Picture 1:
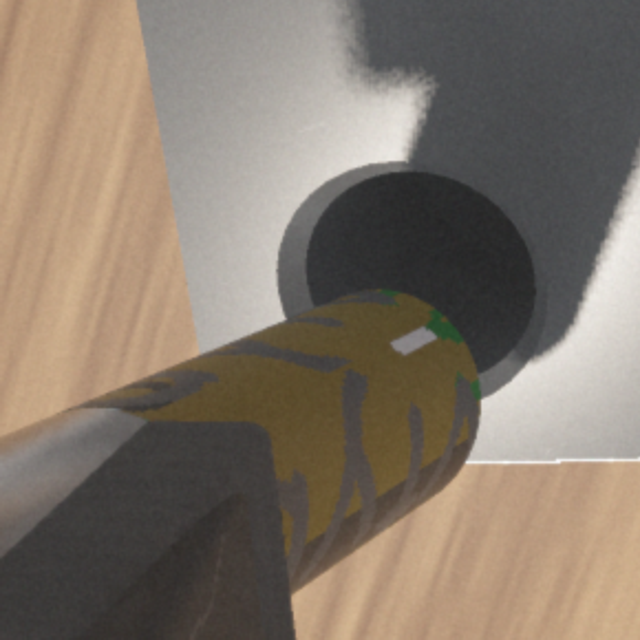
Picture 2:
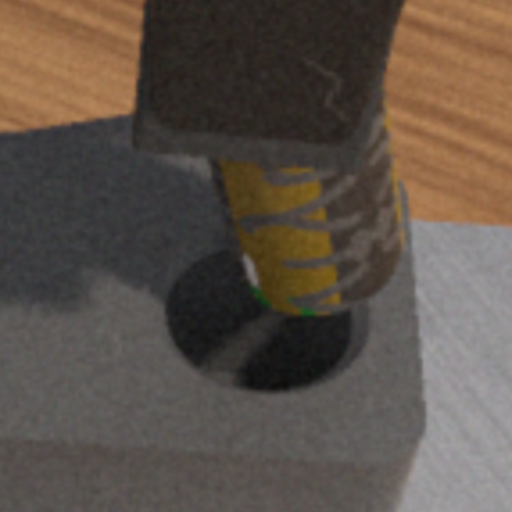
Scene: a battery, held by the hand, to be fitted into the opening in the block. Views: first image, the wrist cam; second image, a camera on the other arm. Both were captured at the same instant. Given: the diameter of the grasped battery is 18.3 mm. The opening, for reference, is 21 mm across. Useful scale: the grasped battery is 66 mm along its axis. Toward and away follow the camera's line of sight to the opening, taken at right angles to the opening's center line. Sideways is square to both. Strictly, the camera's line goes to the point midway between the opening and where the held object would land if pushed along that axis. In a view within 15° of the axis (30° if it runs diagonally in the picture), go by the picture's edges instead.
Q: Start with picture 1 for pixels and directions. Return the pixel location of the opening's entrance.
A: (412, 288)
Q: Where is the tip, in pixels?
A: (381, 399)
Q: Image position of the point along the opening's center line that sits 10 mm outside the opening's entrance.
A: (356, 349)
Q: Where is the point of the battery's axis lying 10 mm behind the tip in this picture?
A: (304, 441)
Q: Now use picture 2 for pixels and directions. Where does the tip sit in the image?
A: (318, 247)
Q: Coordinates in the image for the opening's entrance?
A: (260, 306)
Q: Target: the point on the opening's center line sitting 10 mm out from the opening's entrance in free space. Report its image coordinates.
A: (272, 246)
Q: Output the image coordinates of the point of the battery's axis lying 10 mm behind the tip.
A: (307, 189)
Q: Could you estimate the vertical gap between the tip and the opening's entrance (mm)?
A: 9.2 mm
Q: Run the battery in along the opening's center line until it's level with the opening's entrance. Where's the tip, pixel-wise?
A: (306, 302)
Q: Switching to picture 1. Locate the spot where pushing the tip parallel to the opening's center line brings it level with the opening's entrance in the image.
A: (430, 339)
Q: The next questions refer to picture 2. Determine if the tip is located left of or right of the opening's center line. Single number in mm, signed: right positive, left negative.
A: 4.8
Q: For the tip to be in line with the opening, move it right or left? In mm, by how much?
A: Left, 4.8 mm
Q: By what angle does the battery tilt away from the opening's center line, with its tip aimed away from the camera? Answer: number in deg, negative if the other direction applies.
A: 9
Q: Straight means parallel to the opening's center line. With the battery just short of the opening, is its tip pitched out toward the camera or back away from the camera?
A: Back away from the camera
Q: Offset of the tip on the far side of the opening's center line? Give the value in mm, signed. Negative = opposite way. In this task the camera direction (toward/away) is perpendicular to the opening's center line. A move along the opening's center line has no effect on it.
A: 1.9
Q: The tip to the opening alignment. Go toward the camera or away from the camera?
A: Toward
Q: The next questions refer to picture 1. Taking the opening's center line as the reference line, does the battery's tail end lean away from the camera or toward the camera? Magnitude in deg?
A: Toward, 7°
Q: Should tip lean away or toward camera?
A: toward
